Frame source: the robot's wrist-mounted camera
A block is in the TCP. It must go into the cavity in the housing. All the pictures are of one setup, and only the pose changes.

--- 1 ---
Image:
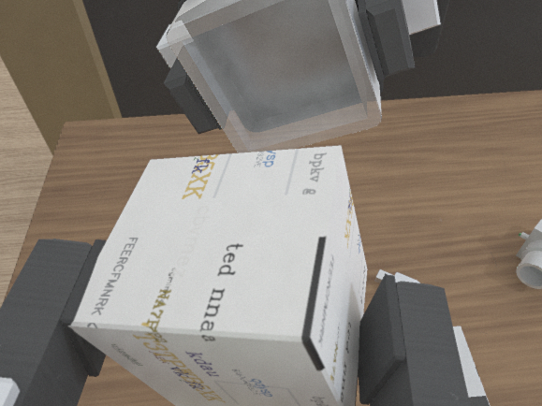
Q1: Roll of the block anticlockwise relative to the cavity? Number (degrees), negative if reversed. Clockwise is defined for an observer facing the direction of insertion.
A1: -9
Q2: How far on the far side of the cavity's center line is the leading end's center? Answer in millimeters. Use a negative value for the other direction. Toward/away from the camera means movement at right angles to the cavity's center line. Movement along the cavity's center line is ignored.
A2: +1

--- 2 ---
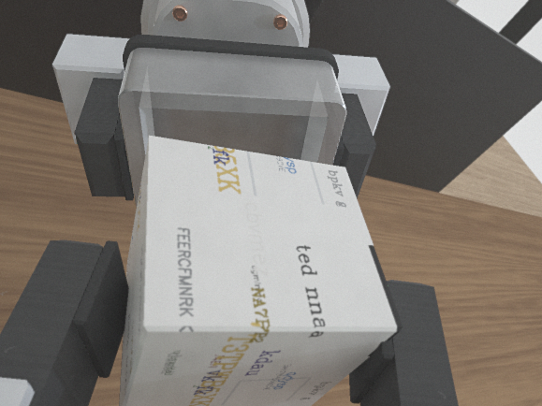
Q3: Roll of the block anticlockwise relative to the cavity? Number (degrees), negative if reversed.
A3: -13
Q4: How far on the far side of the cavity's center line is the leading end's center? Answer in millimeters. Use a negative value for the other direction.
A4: -6

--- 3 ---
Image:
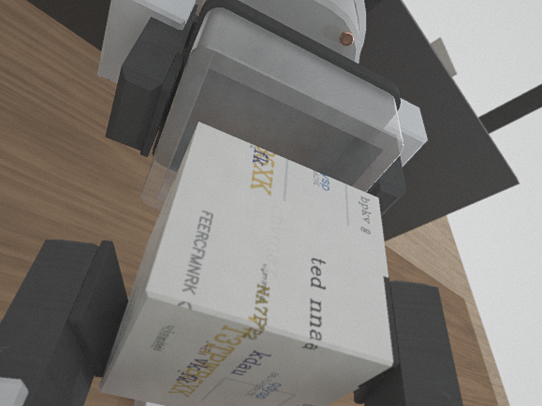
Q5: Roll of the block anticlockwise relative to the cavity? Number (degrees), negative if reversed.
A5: 0
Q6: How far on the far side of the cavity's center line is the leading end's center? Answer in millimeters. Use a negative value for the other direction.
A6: +1

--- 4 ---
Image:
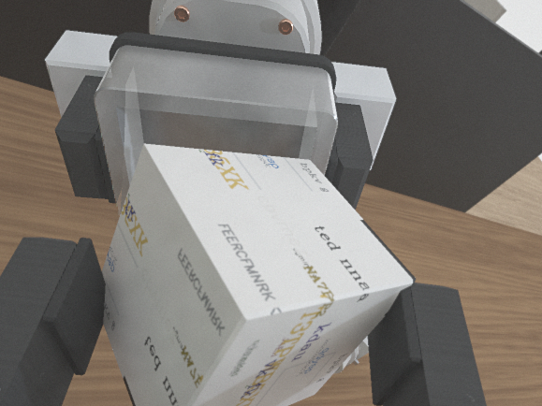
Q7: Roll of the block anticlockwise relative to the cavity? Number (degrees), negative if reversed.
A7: -22
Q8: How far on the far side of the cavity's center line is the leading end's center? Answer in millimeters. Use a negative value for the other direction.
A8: -2

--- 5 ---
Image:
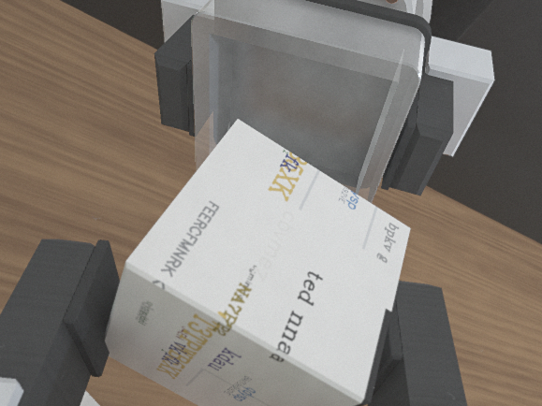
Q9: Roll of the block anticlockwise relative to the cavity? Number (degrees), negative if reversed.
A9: -18
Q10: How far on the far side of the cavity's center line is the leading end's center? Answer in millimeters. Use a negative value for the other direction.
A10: +6

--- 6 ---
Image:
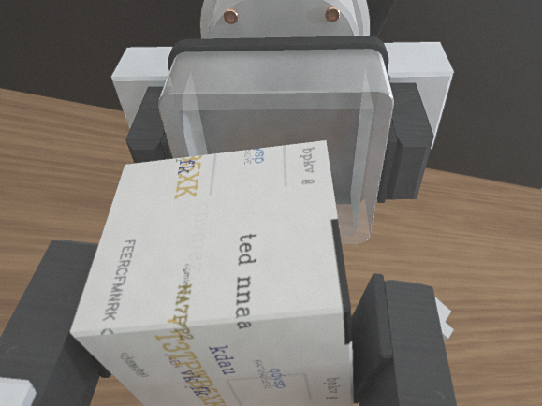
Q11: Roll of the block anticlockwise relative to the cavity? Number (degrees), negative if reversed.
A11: +6
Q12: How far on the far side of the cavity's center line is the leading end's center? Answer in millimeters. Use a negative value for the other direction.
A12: -1

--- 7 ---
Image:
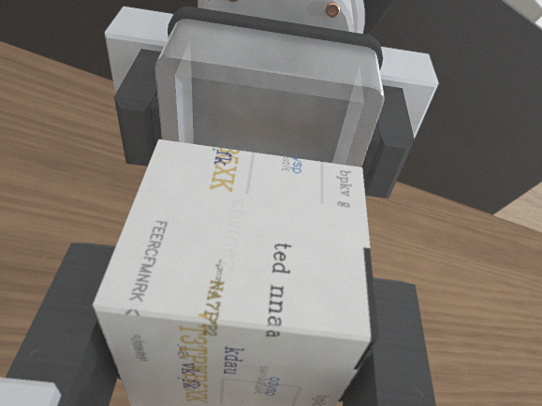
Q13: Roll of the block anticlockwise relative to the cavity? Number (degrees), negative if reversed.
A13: 0
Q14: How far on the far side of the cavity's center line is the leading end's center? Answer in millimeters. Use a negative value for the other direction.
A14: 0
